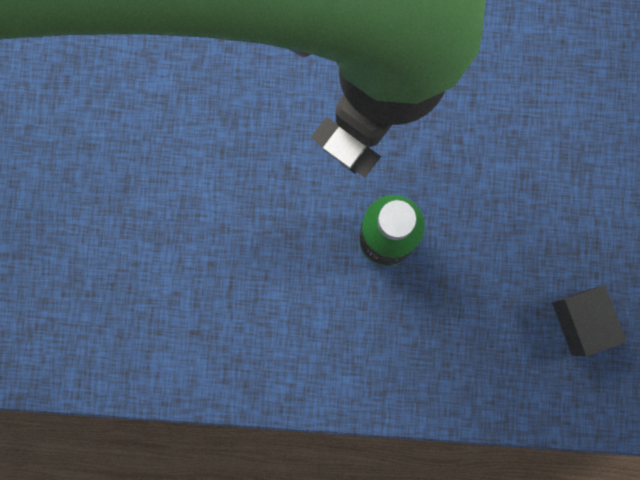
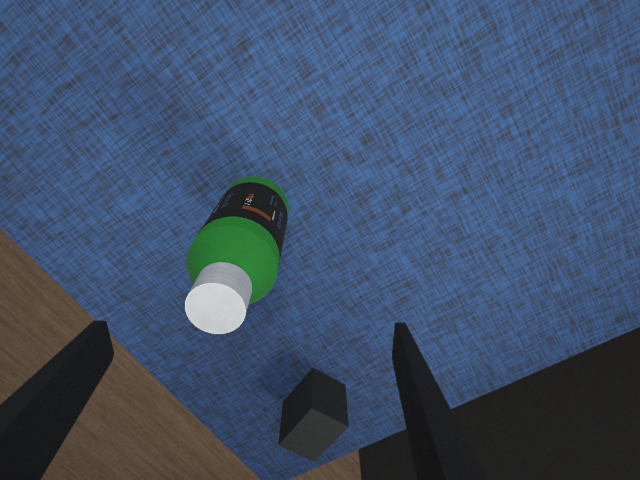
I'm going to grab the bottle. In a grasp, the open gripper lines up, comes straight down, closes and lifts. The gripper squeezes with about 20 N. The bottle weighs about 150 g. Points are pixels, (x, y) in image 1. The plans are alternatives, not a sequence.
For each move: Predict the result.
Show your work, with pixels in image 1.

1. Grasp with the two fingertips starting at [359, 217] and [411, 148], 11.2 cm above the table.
Way in: clear.
Between the pads: nothing. They close 0.6 cm to the side of it.
Answer: The fingers miss it, and close on air.

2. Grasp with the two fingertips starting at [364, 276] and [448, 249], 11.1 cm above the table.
Way in: clear.
Between the pads: nothing. They close 1.3 cm to the side of it.
Answer: The fingers miss it, and close on air.

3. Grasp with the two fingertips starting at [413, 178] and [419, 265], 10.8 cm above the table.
Way in: clear.
The fingers overlap it by 2.6 cm from their tips.
They meet a corner or a slope.
That's too steep for friction to hold.
Answer: It slips out as the fingers close.

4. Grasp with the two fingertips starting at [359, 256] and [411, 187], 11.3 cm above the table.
Way in: clear.
The fingers overlap it by 2.1 cm from their tips.
Width at the pads: 2.8 cm
Once gripped, the pads press on it head-on.
Weight: about 150 g
Center of mass: [390, 231], 0.6 cm horizontally from the middle of where it's gripped
The pads can hold that.
Answer: It's held firmly, and lifts cleanly.

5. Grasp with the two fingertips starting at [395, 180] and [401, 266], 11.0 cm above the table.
Way in: clear.
The fingers overlap it by 2.4 cm from their tips.
Width at the pads: 2.9 cm
Once gripped, the pads press on it about 30° from head-on.
Weight: about 150 g
Center of mass: [390, 231], 0.3 cm horizontally from the middle of where it's gripped
The pads can hold that.
Answer: It's held firmly, and lifts cleanly.

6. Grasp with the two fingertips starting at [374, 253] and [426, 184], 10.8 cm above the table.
Way in: clear.
The fingers overlap it by 2.6 cm from their tips.
Width at the pads: 3.3 cm
Once gripped, the pads press on it about 30° from head-on.
Weight: about 150 g
Center of mass: [390, 231], 0.2 cm horizontally from the middle of where it's gripped
The pads can hold that.
Answer: It's held firmly, and lifts cleanly.

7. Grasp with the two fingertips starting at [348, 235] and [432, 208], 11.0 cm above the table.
Way in: clear.
The fingers overlap it by 2.4 cm from their tips.
Width at the pads: 3.0 cm
Once gripped, the pads press on it about 15° from head-on.
Weight: about 150 g
Center of mass: [390, 231], 0.2 cm horizontally from the middle of where it's gripped
The pads can hold that.
Answer: It's held firmly, and lifts cleanly.

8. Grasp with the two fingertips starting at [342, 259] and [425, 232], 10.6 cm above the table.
Way in: clear.
The fingers overlap it by 2.7 cm from their tips.
They only catch its edge, so the first finger pushes it aside.
Answer: A finger catches its edge, and pushes it aside.
